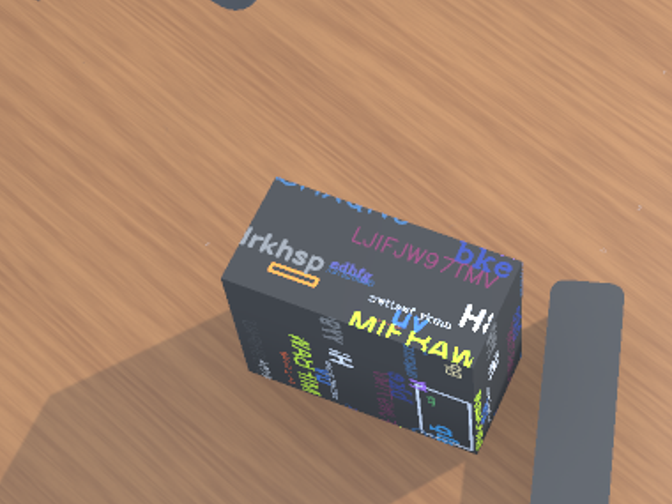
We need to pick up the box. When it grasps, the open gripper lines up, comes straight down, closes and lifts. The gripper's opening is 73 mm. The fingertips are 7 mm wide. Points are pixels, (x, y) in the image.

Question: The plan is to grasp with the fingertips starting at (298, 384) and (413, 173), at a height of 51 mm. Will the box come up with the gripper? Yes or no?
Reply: Yes
